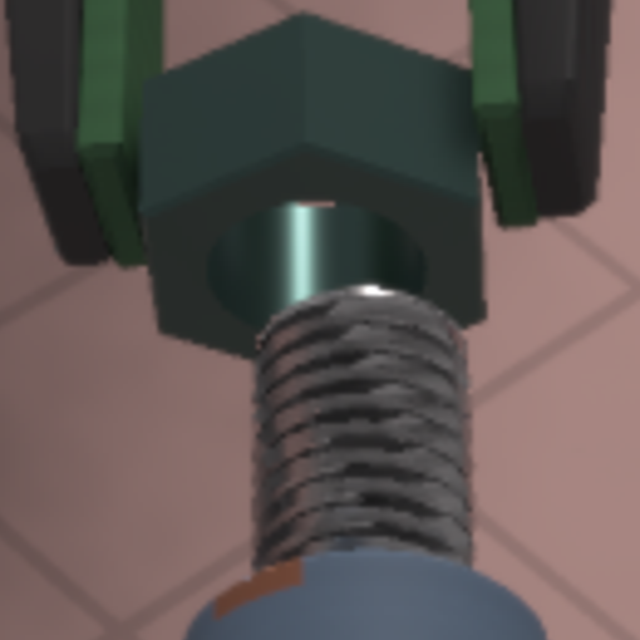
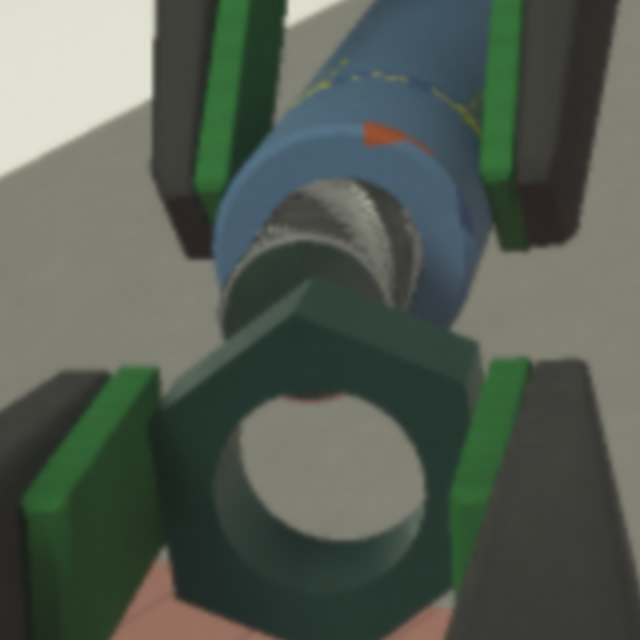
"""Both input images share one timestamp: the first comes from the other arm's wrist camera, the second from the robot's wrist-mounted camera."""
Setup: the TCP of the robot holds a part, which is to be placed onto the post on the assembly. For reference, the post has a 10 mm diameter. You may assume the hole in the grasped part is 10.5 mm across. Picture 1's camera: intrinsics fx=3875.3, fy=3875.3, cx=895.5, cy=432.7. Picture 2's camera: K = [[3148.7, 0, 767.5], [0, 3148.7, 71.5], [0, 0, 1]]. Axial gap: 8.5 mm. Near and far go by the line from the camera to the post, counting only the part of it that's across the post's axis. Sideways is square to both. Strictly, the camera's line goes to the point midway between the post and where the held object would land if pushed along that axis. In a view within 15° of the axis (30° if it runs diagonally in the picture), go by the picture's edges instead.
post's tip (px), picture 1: (361, 349)
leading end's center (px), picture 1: (317, 272)
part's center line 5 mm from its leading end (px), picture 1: (316, 192)
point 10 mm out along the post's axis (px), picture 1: (358, 182)
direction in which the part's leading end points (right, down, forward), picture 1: [0.09, 0.80, -0.59]
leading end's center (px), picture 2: (340, 444)
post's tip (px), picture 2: (306, 320)
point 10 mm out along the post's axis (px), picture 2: (280, 367)
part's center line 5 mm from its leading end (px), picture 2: (328, 471)
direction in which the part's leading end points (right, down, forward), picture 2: [-0.01, -0.17, 0.99]
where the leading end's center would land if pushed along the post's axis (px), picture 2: (360, 400)
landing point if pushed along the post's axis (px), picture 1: (318, 414)

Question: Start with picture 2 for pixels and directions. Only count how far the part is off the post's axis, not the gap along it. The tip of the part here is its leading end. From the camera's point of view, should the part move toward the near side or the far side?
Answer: Toward the near side.

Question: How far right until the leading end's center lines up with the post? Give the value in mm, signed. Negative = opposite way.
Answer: -5

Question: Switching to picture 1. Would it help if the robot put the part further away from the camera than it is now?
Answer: No

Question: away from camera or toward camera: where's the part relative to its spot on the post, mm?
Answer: away from camera, 5 mm
